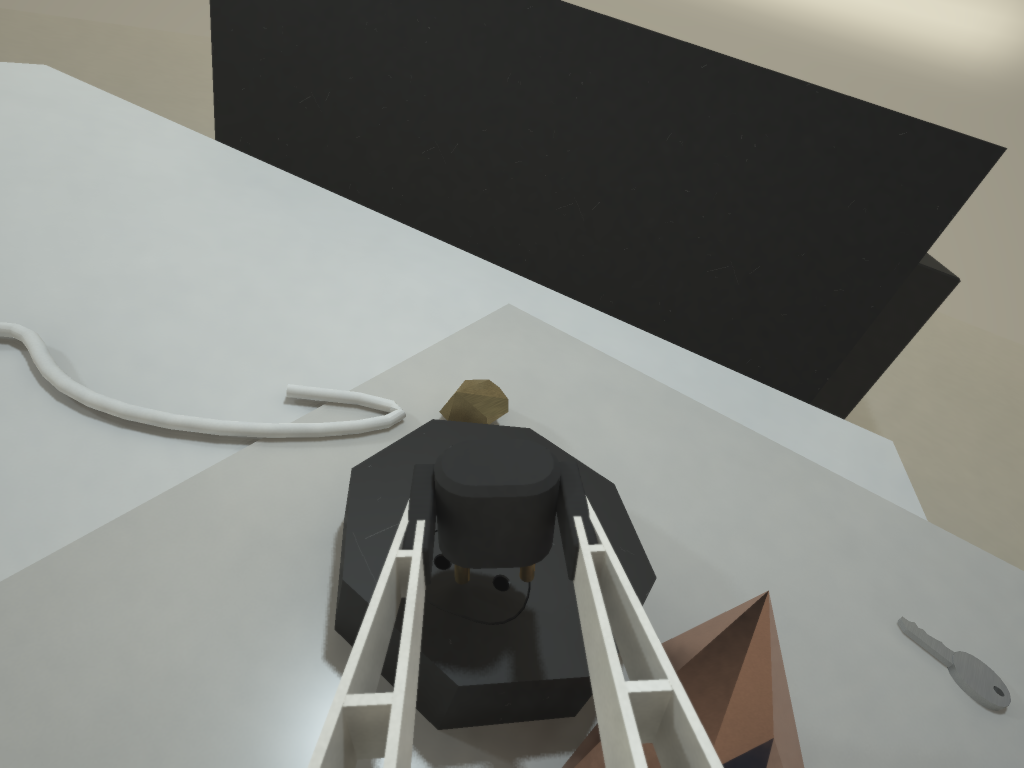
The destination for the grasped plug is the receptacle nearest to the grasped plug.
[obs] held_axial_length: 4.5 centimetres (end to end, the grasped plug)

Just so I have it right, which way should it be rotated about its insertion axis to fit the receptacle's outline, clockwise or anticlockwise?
Clockwise

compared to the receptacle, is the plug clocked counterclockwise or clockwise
counterclockwise

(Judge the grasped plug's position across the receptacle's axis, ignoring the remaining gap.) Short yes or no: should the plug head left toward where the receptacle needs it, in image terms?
Yes

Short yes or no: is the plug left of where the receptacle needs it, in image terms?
No

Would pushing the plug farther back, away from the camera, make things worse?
No

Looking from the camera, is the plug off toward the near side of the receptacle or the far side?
Near side

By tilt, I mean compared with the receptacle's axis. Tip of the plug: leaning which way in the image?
Right
